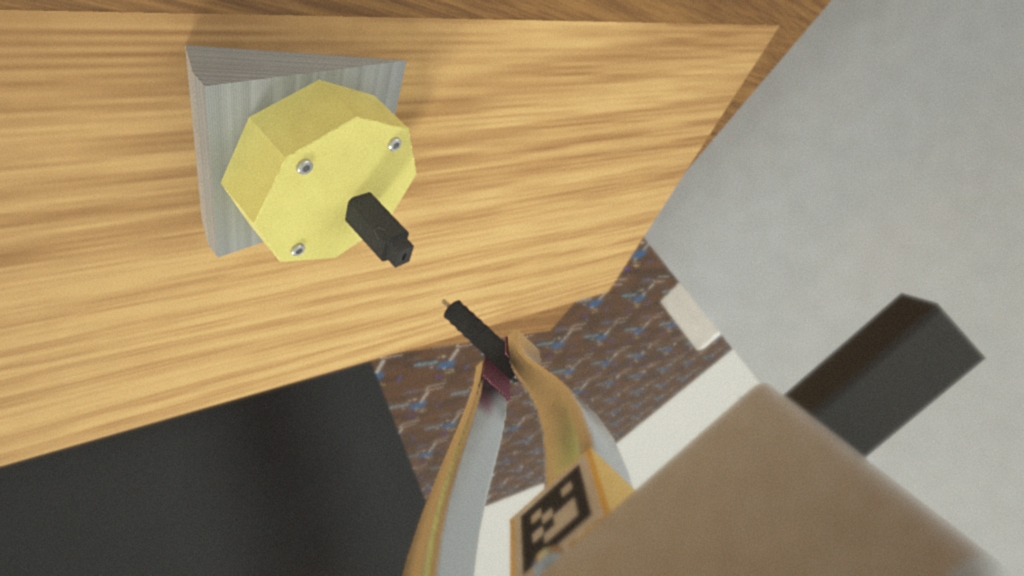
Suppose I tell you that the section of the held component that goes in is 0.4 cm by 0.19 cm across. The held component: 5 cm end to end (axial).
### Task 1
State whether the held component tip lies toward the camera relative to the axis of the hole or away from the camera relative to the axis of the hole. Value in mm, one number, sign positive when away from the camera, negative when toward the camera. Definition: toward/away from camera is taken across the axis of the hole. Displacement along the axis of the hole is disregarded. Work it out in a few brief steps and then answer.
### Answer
Tip at (443, 301), hole at (404, 256)
Gap along the axis ≈ 22.9 mm
Pushed straight in, it lands at (405, 260)
Its miss has a component of 3.2 px away from the camera
Scale that way ≈ 1.21 px/mm
Offset = 3.2 / 1.21 = 2.6 mm
Answer: 2.6
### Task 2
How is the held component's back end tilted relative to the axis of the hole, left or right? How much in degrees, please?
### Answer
right, 4°
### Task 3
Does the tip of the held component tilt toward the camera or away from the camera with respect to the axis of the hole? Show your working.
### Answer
If it were straight, the held component would be seen about 69° from end-on
It's seen about 65° from end-on
Its back end leans 69 - 65 = 4° toward the camera, so its tip points away from the camera
Answer: away
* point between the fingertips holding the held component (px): (507, 357)
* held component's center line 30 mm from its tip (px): (501, 354)
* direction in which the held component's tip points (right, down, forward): [-0.71, -0.60, 0.37]
